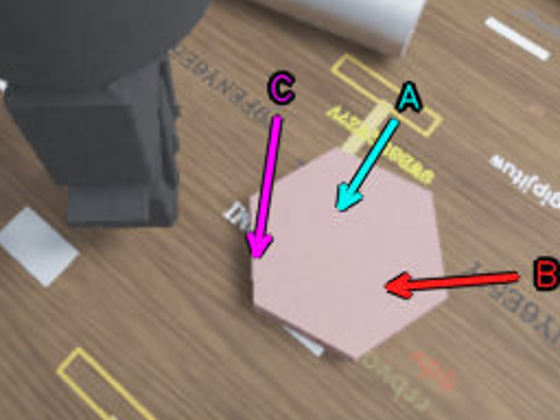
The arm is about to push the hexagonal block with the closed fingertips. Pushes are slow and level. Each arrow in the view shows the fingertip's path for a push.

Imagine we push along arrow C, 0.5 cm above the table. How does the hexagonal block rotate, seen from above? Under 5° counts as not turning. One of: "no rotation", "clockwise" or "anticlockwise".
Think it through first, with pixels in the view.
The push goes from [277, 119] to [256, 253].
In the view, it goes mostly down.
The center of mass is at [343, 250].
The push's line passes left of the center of mass.
Pushing down, left of the center of mass, turns it counterclockwise.
Answer: anticlockwise
